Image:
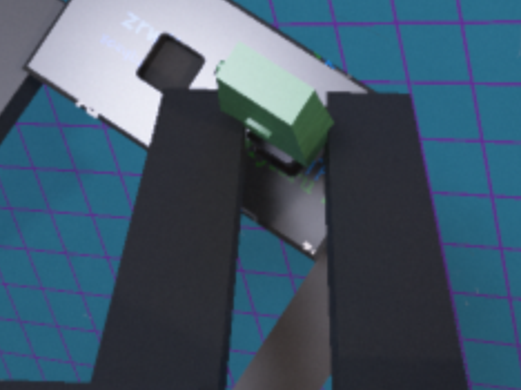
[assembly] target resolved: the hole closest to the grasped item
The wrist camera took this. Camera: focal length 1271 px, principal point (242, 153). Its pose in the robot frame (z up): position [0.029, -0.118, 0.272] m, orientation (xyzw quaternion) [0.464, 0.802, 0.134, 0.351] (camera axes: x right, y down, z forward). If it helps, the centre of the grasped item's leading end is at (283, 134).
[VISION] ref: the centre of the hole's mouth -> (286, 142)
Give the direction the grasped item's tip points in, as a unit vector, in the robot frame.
[0.72, 0.00, -0.69]

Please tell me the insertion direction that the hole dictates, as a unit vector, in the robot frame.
[0.72, 0.00, -0.69]

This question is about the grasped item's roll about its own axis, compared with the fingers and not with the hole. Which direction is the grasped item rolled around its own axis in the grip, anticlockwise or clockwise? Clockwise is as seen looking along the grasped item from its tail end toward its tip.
clockwise

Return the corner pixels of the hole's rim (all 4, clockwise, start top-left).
(279, 107), (321, 134), (294, 176), (251, 149)

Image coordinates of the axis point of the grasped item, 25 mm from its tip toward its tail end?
(275, 112)

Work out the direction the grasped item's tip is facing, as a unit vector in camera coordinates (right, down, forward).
[0.07, 0.09, 0.99]

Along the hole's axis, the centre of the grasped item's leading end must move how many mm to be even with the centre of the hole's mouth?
Can't tell exactly from nearly end-on: roughly 0 to 17 mm. A look from the side would help.

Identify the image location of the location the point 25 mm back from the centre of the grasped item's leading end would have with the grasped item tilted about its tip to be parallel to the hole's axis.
(275, 112)

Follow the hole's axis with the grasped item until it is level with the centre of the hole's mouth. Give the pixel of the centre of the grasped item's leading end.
(286, 142)

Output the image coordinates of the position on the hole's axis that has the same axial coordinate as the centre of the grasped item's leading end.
(283, 134)
